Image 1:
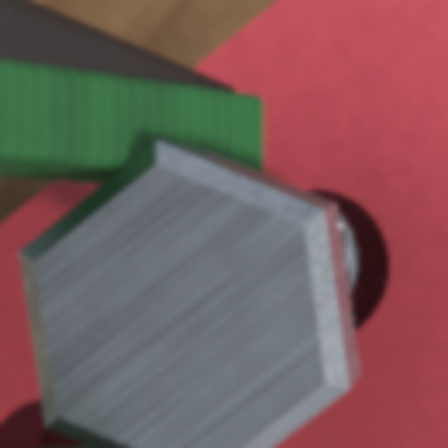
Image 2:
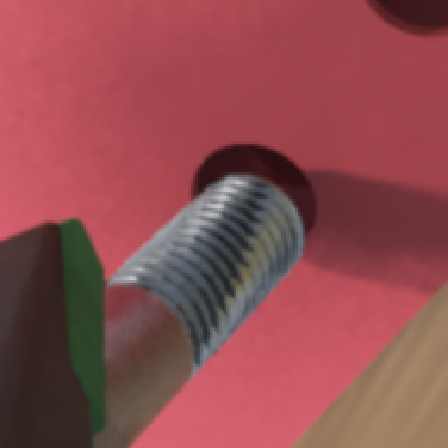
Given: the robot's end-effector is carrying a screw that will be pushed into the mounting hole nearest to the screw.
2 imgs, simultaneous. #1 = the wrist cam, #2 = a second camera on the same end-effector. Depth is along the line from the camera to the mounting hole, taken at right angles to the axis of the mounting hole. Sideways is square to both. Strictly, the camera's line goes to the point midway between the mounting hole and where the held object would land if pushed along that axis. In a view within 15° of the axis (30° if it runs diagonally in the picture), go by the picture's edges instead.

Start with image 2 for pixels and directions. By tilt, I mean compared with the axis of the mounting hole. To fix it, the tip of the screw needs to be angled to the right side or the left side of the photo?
It needs to be angled to the left side.

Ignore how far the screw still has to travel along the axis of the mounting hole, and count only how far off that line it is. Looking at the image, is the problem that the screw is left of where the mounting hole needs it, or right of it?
It's right of it.

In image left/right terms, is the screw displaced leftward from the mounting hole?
No
